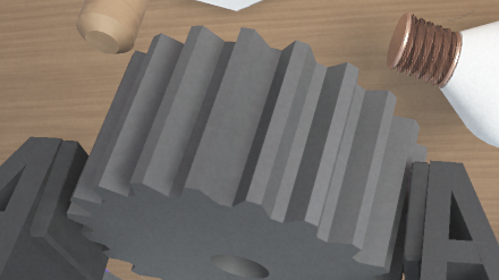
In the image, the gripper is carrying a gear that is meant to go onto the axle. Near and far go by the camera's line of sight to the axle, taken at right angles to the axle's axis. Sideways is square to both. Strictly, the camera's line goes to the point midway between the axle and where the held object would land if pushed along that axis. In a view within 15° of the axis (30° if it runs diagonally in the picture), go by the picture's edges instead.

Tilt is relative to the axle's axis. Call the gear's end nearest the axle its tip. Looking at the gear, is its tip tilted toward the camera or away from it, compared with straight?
toward

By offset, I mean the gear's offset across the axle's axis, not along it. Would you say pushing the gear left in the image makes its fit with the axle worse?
No

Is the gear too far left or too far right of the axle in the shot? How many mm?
Right, 26.3 mm

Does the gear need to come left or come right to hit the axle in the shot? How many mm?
Left, 26.3 mm

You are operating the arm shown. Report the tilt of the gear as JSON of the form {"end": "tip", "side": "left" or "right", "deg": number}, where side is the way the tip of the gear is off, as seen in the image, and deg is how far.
{"end": "tip", "side": "right", "deg": 4}

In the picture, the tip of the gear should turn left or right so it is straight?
left
